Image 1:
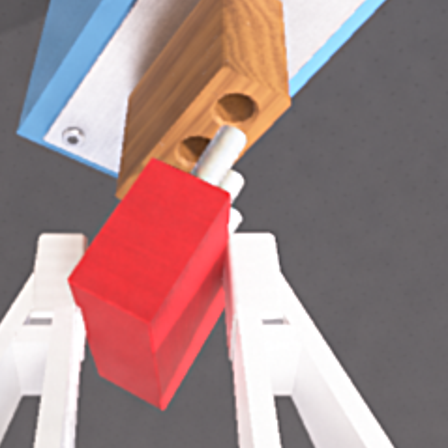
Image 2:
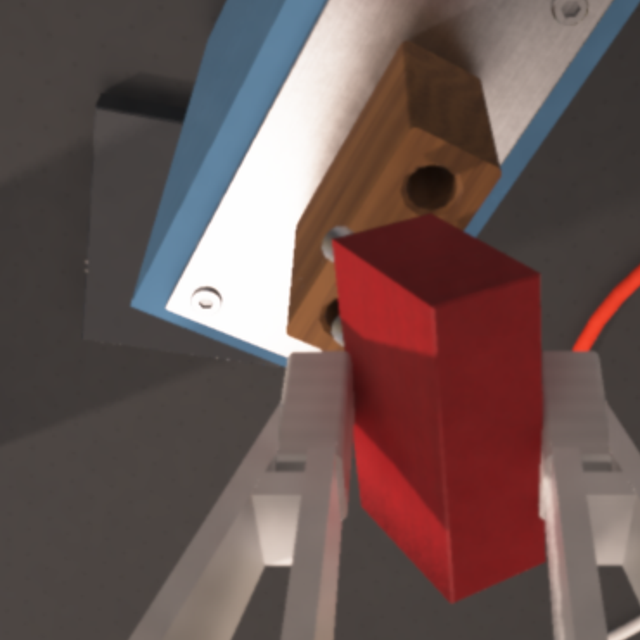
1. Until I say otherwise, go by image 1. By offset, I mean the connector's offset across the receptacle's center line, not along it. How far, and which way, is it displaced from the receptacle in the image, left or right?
6.0 mm right
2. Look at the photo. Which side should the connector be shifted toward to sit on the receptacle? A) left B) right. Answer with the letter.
A
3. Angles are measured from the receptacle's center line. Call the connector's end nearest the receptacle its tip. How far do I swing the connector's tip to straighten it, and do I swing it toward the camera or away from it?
11°, away from the camera
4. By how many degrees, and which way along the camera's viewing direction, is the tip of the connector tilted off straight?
11° toward the camera
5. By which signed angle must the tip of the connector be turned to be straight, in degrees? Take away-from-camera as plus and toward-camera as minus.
+11°
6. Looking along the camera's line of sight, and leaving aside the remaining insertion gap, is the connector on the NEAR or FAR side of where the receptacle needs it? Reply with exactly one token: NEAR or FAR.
NEAR
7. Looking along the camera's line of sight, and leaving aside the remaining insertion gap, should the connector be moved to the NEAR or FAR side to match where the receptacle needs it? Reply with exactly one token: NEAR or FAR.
FAR
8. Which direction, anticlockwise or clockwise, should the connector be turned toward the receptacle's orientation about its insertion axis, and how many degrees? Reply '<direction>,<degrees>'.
clockwise,31
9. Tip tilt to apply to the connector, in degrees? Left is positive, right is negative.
+27°
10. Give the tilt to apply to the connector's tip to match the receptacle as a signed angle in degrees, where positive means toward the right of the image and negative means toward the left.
-27°
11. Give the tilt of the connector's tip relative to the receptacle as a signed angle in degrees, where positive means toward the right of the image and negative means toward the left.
+27°
